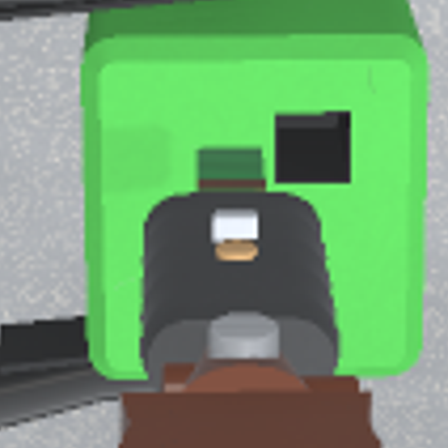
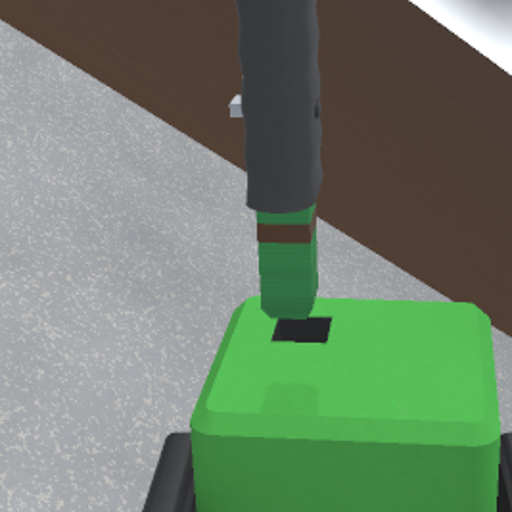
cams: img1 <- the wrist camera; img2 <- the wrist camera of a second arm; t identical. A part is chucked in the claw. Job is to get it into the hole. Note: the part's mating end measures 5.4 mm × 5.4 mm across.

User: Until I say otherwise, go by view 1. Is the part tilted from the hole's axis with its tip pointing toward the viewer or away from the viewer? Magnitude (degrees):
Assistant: away, 1°
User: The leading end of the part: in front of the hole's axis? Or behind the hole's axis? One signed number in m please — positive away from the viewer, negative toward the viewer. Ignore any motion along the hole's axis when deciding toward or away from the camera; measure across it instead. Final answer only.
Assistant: -0.0009
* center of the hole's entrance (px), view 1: [313, 148]
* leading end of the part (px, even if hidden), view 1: [228, 172]
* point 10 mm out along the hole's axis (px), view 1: [320, 191]
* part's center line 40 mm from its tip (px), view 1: [242, 384]
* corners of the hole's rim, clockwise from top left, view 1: [277, 113], [350, 113], [349, 181], [277, 182]
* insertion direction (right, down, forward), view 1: [-0.02, -0.31, 0.95]
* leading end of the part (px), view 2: [290, 310]
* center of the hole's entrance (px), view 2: [302, 328]
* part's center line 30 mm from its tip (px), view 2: [279, 30]
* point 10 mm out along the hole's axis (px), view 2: [300, 249]
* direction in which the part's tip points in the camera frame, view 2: [0.02, 0.93, 0.36]
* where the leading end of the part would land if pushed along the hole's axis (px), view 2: [292, 360]
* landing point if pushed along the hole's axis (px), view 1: [226, 147]
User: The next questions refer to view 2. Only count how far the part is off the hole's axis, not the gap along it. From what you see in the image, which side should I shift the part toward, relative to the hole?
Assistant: The right
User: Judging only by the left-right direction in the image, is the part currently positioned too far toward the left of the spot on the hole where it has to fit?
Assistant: Yes
